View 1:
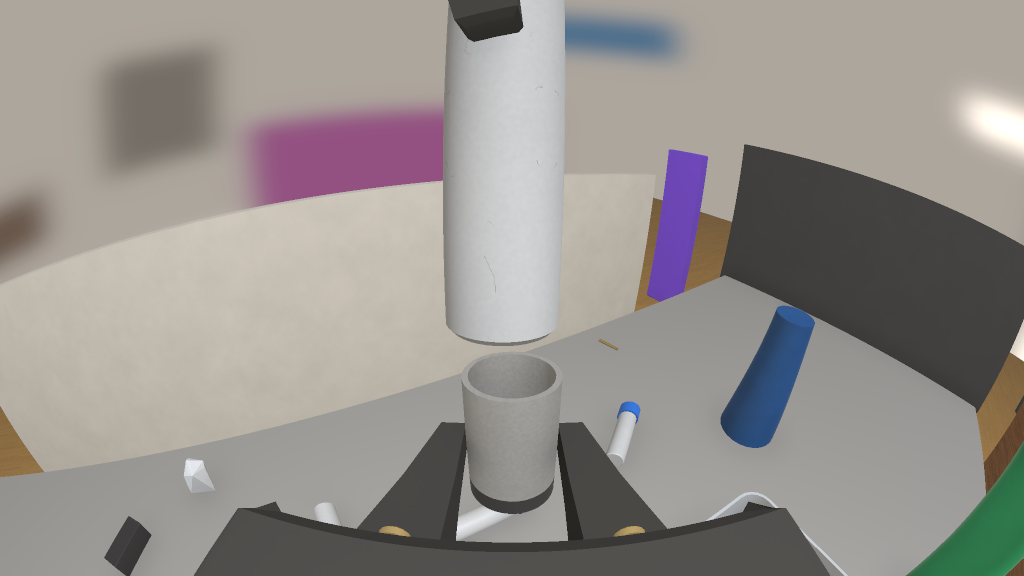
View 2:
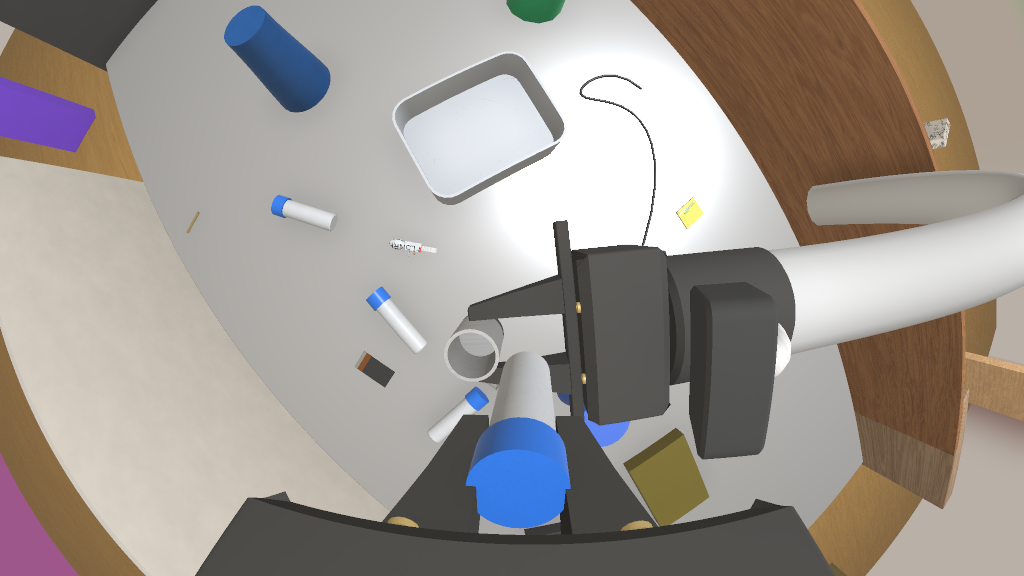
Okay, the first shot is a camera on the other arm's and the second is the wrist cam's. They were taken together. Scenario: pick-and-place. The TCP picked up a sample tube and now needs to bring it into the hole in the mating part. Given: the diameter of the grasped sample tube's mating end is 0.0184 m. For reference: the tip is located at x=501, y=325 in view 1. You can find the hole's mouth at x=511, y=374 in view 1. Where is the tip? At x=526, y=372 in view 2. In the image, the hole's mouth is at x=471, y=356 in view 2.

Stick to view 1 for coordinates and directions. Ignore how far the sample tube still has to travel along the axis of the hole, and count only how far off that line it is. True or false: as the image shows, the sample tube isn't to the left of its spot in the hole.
False
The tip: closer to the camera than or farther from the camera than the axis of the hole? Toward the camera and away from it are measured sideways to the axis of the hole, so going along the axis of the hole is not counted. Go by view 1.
Closer
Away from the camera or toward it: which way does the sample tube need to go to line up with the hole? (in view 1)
away
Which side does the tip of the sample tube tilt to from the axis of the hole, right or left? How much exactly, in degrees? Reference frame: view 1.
Left, 1°
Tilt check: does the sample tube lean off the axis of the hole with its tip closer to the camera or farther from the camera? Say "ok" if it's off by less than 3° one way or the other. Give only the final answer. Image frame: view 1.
ok
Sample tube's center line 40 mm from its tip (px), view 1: x=505, y=75
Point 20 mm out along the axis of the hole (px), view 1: x=512, y=298
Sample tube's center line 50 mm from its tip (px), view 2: x=521, y=436
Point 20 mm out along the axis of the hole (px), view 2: x=464, y=371
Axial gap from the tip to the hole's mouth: 23.6 mm
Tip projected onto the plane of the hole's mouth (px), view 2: x=526, y=354
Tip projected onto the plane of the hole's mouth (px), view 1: x=503, y=437
